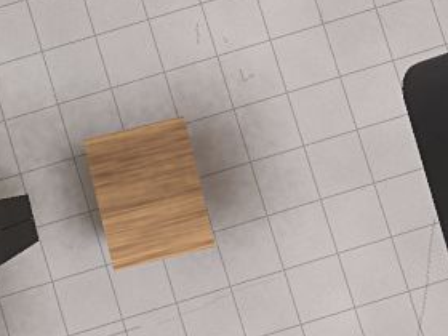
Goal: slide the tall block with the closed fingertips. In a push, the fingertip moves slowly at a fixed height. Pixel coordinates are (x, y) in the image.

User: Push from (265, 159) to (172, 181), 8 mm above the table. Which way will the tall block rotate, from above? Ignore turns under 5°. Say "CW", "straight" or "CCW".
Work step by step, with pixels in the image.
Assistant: In the image, it goes mostly left.
The center of mass is at (148, 189).
The push's line passes through the center of mass.
Pushing left, through the center of mass, slides it with almost no turn.
Answer: straight
